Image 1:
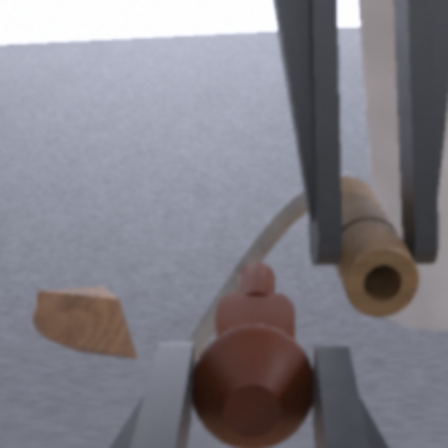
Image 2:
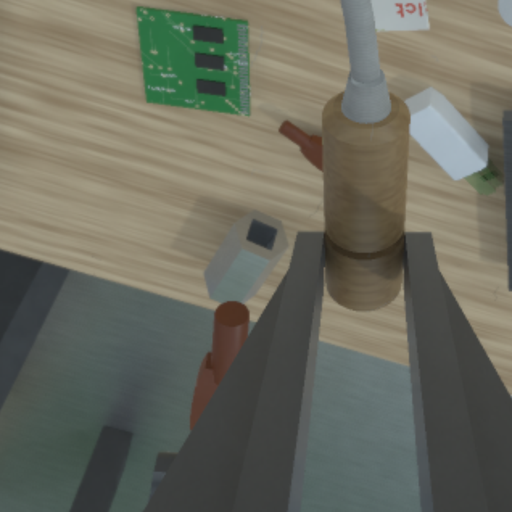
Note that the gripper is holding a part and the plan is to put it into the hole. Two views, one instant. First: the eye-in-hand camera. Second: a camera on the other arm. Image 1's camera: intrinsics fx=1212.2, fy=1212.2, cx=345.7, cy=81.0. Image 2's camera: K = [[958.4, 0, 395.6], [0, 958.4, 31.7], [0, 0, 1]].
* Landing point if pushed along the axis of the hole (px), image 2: (230, 295)
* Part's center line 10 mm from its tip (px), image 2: (228, 352)
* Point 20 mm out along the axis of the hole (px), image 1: (407, 333)
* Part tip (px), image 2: (232, 313)
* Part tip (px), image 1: (256, 278)
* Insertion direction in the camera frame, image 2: [0.03, -0.81, -0.59]
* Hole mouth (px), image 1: (382, 283)

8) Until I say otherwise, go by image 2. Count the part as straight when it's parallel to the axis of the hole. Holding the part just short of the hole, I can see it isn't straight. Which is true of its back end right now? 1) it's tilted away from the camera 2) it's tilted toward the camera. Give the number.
2

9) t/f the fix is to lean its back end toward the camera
false
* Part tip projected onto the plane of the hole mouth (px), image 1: (253, 267)

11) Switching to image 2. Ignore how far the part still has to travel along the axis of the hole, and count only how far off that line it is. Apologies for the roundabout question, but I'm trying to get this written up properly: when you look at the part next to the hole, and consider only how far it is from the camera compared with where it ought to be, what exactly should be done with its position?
Move it farther from the camera
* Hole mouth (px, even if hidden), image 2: (363, 281)

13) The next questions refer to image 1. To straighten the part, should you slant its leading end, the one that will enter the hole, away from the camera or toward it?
toward

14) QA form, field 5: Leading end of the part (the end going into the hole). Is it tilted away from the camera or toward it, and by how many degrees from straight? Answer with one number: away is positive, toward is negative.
7°
